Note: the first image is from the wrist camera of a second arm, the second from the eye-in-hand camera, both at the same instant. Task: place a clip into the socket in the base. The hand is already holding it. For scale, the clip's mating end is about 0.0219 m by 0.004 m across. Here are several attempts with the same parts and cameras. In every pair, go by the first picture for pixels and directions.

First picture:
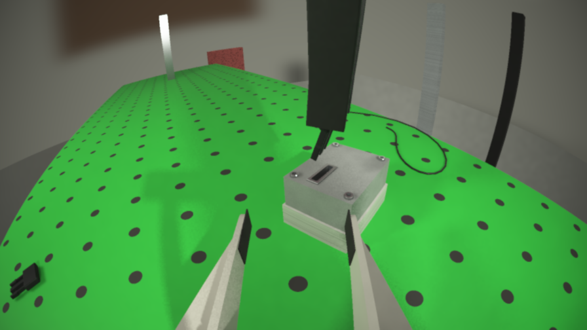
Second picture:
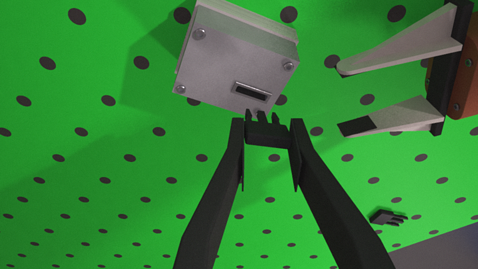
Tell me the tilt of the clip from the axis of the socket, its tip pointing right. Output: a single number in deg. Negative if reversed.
-18
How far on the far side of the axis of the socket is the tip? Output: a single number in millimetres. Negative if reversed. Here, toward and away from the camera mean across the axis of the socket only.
-4.9
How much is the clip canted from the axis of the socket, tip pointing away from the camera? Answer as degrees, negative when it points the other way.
7
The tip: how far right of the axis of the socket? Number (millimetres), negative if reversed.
-3.2
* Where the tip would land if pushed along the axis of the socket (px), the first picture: (318,176)

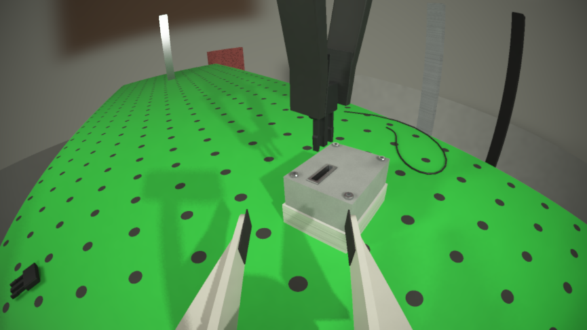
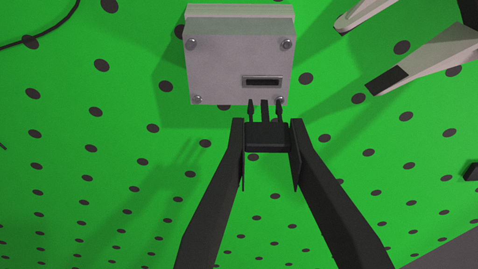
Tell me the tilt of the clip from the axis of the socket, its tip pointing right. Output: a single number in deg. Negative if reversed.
0
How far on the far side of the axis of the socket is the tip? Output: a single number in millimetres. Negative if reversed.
0.0
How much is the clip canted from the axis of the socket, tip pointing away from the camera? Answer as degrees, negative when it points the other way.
0
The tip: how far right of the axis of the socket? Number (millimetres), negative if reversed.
0.0
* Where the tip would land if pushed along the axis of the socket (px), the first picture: (322,172)

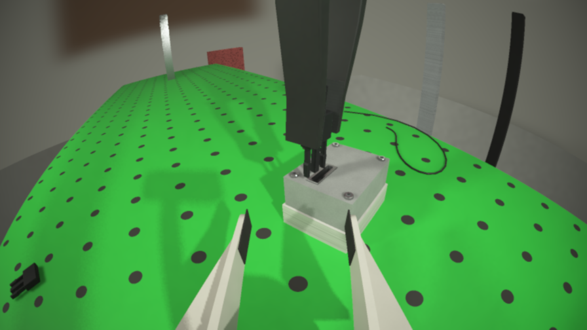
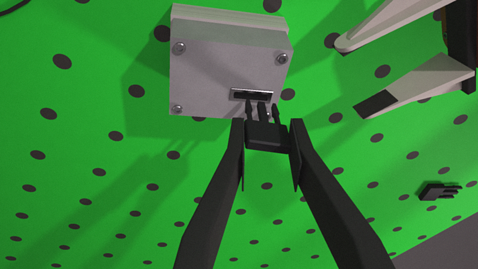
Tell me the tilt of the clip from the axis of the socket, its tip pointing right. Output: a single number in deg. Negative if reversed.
-3
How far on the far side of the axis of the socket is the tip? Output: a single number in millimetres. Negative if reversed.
-3.8
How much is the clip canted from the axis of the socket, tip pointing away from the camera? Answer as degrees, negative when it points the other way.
0
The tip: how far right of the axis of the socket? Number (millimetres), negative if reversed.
-5.8
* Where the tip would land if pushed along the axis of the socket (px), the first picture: (314,175)

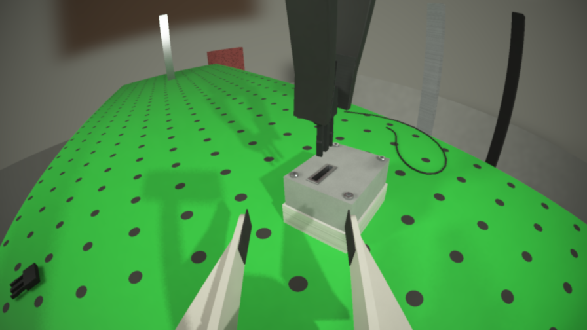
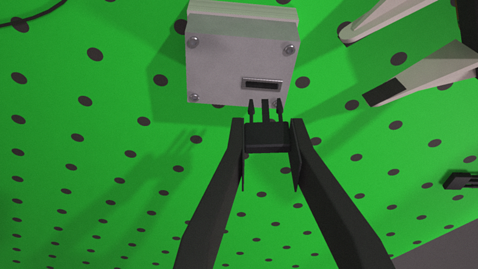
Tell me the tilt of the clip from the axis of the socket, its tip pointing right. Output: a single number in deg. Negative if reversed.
-1
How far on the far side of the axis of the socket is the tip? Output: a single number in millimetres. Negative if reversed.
-1.6
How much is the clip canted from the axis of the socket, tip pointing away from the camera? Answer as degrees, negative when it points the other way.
0
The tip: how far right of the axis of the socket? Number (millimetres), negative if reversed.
1.0
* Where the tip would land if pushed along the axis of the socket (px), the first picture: (324,173)
